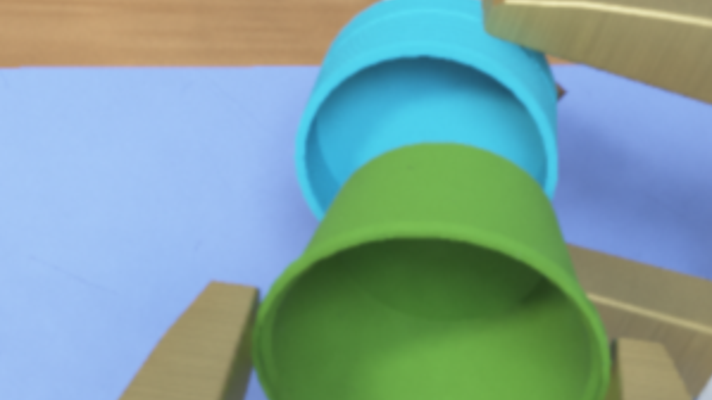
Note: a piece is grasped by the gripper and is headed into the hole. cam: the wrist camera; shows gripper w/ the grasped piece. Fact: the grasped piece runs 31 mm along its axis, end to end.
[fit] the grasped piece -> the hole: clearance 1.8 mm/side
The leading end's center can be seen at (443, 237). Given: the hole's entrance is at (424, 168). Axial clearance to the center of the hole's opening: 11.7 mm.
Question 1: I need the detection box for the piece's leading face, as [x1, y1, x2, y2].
[329, 141, 559, 321]
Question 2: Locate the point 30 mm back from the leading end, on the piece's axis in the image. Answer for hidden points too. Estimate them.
(429, 364)
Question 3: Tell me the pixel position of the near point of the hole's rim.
(442, 57)
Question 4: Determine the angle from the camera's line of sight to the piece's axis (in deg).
38.9°
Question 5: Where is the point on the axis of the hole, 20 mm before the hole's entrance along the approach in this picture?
(412, 232)
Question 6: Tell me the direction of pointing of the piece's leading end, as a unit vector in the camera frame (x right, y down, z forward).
[0.09, -0.65, 0.75]
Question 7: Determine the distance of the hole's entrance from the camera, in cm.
19.0 cm
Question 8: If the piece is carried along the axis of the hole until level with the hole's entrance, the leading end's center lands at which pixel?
(448, 200)
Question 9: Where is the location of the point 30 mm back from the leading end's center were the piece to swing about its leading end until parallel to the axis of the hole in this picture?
(426, 353)
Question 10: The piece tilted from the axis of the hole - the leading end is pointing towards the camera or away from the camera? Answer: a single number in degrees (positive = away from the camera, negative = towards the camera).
-4.0
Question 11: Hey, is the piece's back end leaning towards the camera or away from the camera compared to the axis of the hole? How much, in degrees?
away, 4.0°
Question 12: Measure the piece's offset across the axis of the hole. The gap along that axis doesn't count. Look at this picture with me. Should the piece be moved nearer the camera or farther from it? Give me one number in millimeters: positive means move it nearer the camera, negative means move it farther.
+6 mm
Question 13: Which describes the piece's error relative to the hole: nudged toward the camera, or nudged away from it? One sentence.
It's nudged away from the camera.
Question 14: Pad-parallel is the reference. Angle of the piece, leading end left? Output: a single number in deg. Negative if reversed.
0.0
